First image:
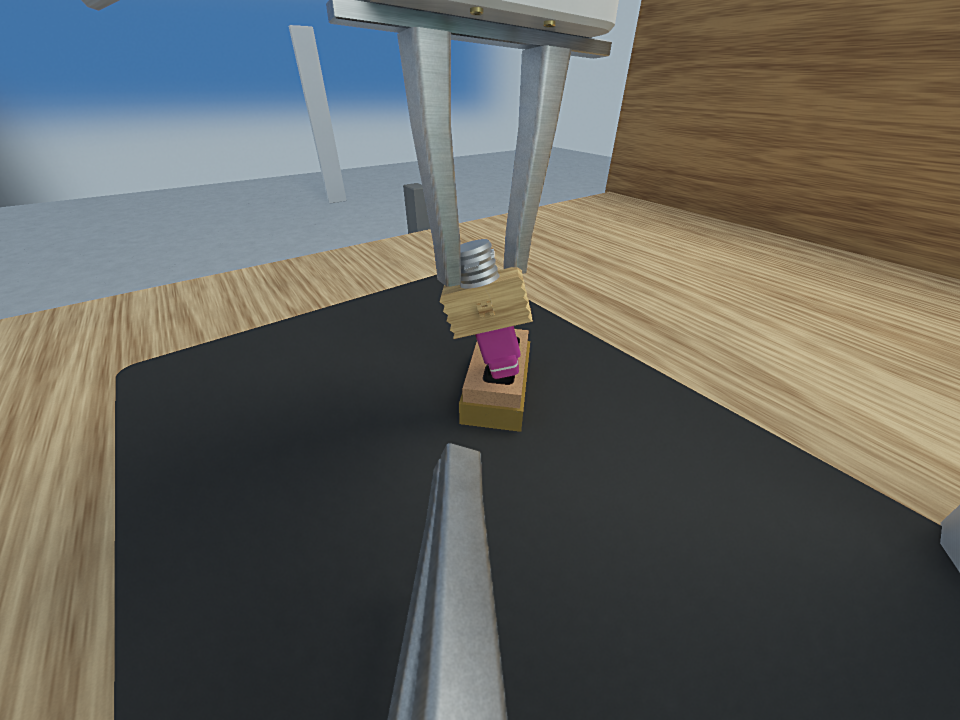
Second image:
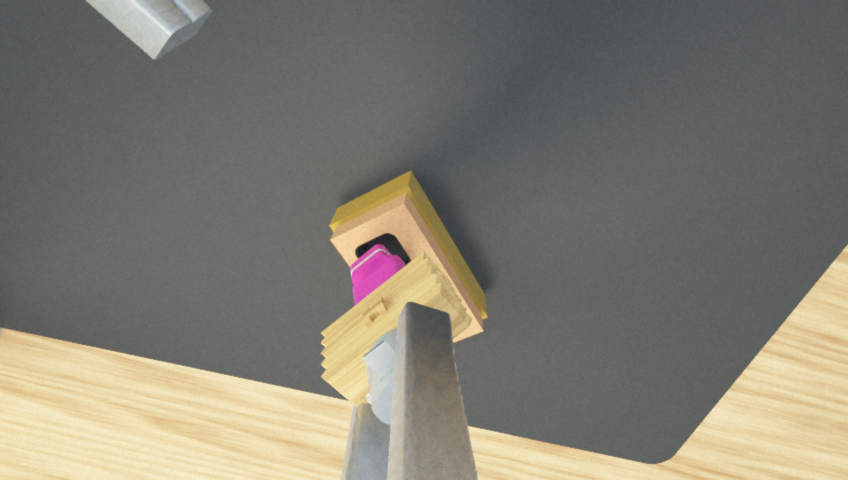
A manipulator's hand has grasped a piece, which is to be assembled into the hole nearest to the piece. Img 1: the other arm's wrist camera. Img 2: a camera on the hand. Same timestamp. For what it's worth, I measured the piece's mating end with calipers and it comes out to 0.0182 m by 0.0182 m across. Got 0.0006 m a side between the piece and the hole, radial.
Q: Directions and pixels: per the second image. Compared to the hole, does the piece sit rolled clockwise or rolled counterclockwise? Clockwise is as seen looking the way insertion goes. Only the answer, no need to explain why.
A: Counterclockwise
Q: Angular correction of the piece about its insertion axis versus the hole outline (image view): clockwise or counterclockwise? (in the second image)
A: clockwise
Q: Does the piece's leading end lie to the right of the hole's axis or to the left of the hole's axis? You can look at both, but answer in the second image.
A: Left
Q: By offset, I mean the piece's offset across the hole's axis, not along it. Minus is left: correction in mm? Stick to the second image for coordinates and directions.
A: 2.0 mm
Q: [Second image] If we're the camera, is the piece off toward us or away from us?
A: away from us
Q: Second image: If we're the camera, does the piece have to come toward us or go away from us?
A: toward us
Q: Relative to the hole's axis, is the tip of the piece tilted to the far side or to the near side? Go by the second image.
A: Far side
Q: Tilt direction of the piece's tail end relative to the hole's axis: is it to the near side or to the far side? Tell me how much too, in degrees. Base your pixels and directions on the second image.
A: 11° to the near side
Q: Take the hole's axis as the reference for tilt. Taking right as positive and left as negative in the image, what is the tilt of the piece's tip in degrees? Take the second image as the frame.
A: -12°
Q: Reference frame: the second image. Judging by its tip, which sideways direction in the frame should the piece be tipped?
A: Right
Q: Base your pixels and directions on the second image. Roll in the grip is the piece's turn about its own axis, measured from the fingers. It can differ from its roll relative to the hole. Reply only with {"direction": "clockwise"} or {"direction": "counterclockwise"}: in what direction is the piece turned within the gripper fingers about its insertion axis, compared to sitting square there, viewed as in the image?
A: {"direction": "clockwise"}
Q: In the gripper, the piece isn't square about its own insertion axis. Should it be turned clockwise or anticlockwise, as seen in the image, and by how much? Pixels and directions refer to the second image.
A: anticlockwise, 33°
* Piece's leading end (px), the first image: (505, 369)
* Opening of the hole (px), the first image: (499, 373)
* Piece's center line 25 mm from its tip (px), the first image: (496, 338)
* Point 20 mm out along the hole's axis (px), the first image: (500, 349)
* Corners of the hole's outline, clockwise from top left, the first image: (487, 363), (515, 366), (512, 384), (483, 381)
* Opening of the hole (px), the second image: (383, 257)
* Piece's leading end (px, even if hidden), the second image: (376, 267)
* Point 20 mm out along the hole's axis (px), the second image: (377, 283)
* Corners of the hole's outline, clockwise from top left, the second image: (353, 249), (391, 232), (413, 265), (376, 282)
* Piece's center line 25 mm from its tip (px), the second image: (383, 294)
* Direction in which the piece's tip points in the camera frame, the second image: [-0.21, -0.36, 0.91]
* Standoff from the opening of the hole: 3.5 mm
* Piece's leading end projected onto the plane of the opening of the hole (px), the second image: (377, 263)
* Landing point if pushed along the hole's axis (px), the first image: (505, 373)
